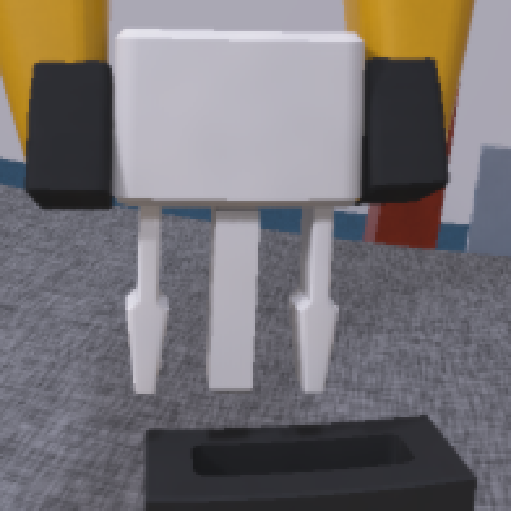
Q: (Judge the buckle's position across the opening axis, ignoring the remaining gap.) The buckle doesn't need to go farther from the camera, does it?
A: No, it doesn't.
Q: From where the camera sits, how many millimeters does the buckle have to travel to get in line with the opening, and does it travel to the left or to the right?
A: 8.8 mm, to the right
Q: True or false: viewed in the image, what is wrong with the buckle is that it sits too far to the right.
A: False
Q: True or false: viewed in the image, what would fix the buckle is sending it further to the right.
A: True
